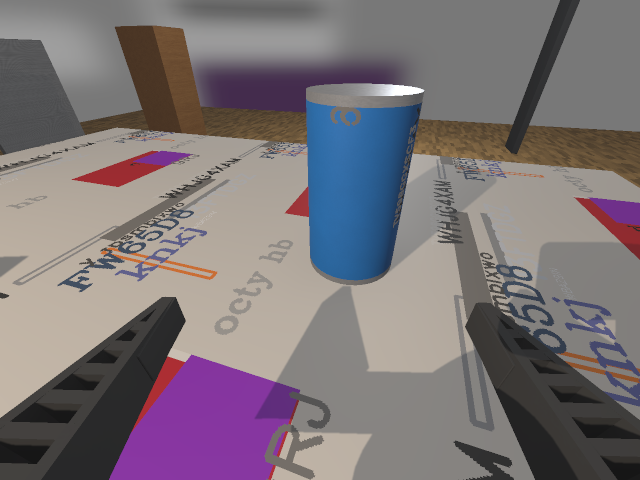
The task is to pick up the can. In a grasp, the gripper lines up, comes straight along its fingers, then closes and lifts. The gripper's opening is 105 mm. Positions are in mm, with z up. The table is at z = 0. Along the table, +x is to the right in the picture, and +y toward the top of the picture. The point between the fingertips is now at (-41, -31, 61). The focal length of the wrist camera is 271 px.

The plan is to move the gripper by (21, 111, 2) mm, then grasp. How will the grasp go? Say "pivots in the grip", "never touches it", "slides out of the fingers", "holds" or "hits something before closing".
holds

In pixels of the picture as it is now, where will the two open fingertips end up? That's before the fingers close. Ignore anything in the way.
(276, 184) and (428, 186)

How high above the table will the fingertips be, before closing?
63 mm

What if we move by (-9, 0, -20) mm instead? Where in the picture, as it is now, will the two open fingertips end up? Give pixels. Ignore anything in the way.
(173, 342) and (432, 348)

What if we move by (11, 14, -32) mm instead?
(236, 333) and (459, 337)

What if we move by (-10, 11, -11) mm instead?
(177, 306) and (425, 311)

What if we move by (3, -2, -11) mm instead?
(194, 331) and (471, 337)
